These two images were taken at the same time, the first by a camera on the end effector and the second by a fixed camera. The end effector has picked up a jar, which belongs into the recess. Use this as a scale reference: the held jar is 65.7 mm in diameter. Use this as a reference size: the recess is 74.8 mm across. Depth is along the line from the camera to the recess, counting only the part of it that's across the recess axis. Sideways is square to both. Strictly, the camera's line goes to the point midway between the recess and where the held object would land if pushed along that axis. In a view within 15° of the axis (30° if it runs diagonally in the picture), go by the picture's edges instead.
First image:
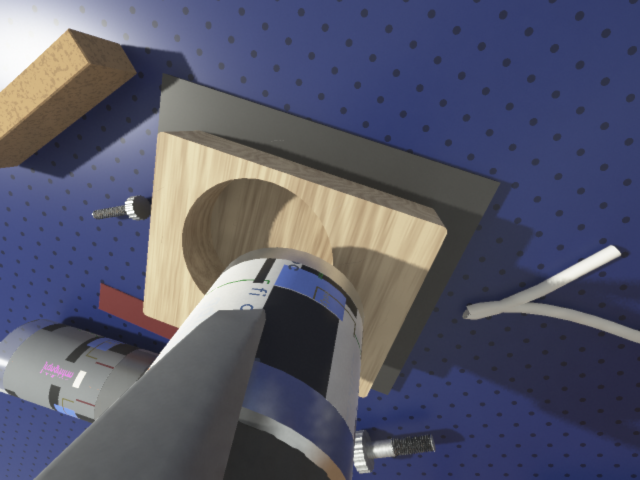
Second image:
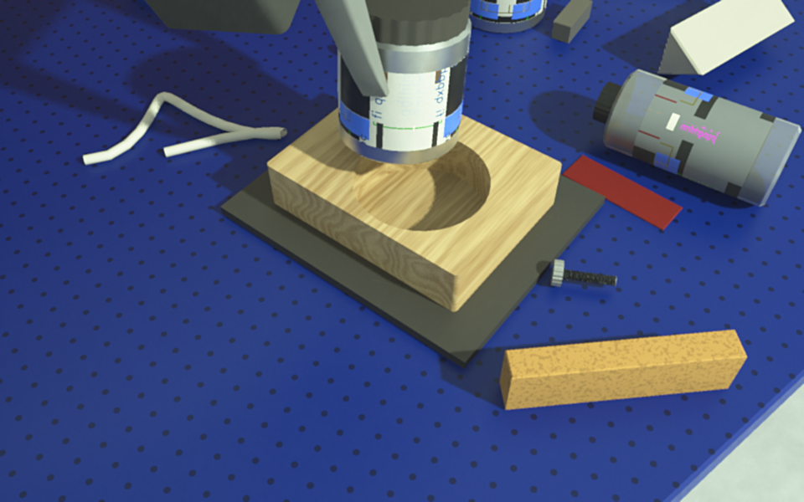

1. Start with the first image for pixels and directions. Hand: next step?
Swing the jar's back end 5 degrees left and 7 degrees toward the camera, pivoting on its leading end. Move the jar 26 mm left and 4 mm toward the camera. Then push it straight in.
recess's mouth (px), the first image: (254, 257)
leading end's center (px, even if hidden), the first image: (289, 308)
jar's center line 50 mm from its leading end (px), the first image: (247, 419)
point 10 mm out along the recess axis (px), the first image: (246, 266)
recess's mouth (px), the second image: (421, 179)
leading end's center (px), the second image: (398, 132)
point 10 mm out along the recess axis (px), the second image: (421, 166)
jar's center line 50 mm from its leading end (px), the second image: (403, 48)
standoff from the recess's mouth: 13 mm
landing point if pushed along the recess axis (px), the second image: (398, 149)
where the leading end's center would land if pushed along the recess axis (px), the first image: (296, 294)
